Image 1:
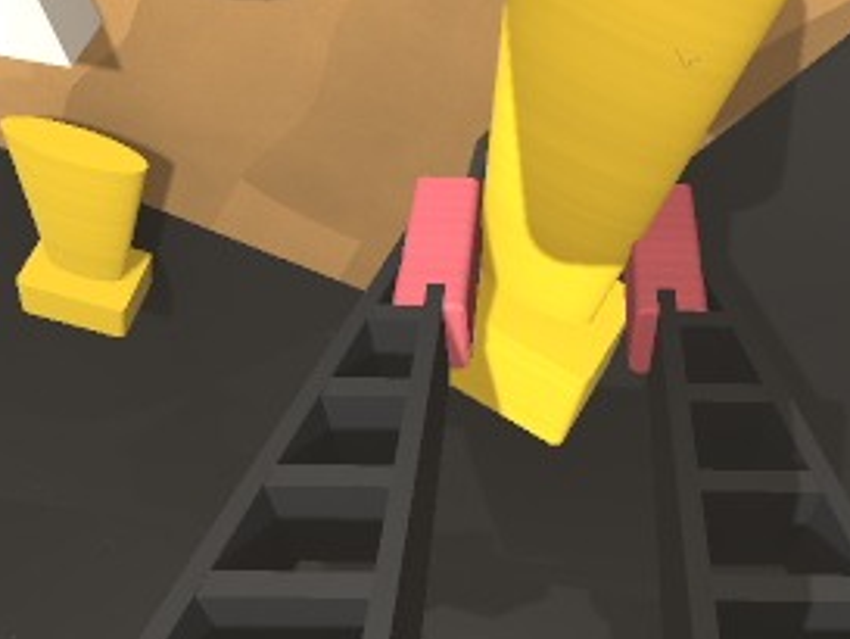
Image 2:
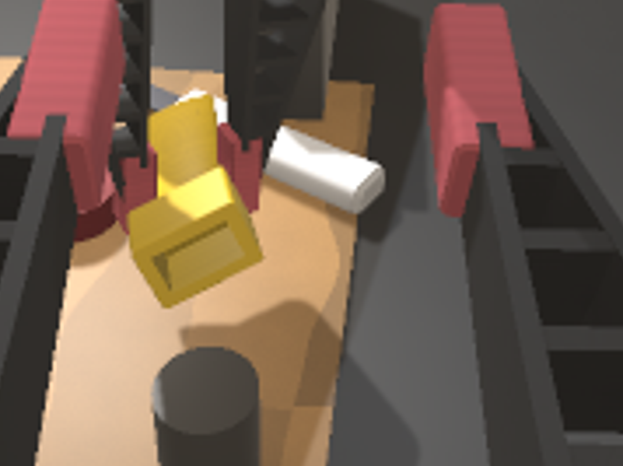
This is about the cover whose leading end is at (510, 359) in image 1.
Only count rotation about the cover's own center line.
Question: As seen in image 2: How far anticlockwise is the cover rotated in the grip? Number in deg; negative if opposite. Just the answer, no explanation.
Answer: 27
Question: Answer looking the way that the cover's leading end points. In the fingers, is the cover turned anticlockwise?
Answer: No
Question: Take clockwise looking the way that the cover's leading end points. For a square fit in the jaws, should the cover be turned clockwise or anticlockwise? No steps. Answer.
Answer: Anticlockwise
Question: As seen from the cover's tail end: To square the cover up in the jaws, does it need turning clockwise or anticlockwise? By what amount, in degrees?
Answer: 27 degrees anticlockwise
